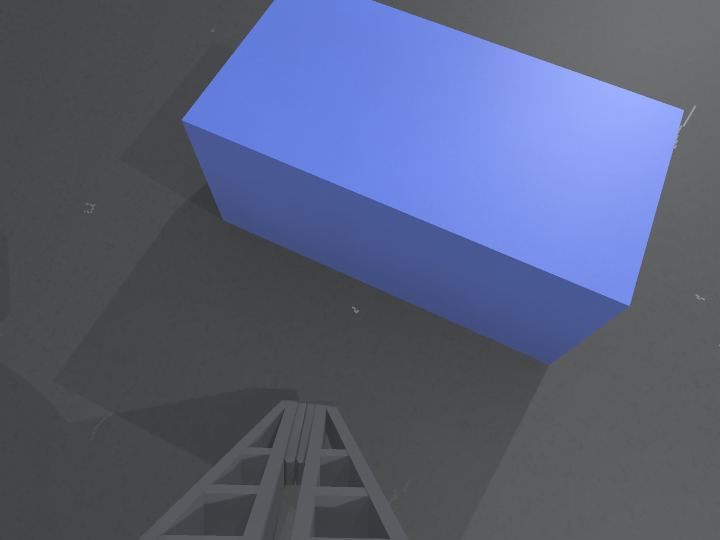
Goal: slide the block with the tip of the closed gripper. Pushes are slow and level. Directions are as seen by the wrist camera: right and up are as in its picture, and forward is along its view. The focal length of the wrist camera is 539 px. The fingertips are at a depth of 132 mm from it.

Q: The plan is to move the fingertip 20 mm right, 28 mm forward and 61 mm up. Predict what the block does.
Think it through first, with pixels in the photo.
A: The push goes from (307, 411) to (384, 181).
In the photo, it goes mostly up.
The center of mass is at (424, 172). Projected to the push's height, it's at (419, 192).
The push's line passes left of the center of mass.
Pushing up, left of the center of mass, turns it clockwise.
Answer: It slides, and turns clockwise by about 15° (seen from above).

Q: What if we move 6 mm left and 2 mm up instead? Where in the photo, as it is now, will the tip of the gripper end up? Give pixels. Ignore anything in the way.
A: (283, 404)
